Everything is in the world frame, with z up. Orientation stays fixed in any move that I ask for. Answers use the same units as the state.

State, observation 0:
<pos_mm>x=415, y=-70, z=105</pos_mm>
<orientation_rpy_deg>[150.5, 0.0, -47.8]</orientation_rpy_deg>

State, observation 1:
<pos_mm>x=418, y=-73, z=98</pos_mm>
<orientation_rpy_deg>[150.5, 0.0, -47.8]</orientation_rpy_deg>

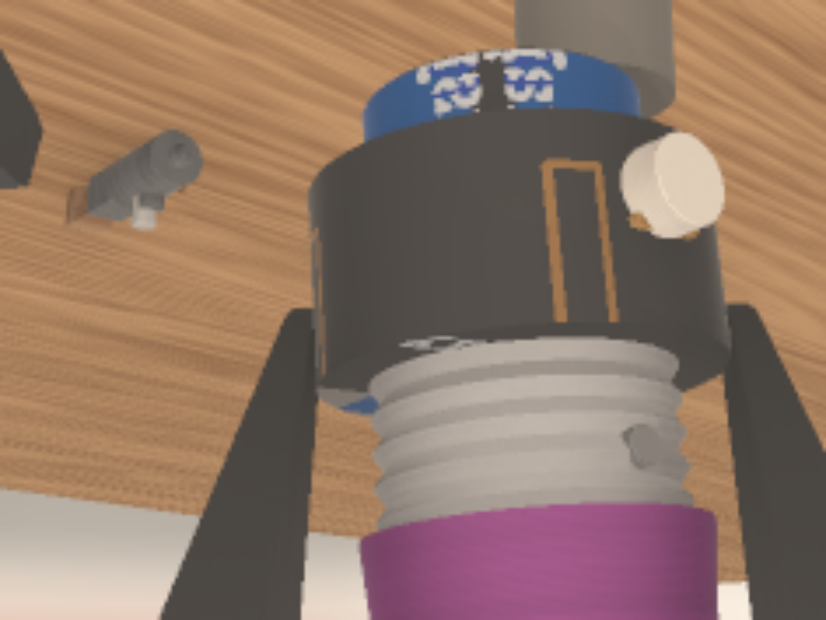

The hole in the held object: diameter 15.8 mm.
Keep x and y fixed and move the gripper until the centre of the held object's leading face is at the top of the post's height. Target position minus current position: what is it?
x=0, y=0, z=-1
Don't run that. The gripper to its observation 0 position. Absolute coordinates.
x=415, y=-70, z=105
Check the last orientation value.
[150.5, 0.0, -47.8]
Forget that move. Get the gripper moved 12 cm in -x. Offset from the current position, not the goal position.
x=-120, y=0, z=0
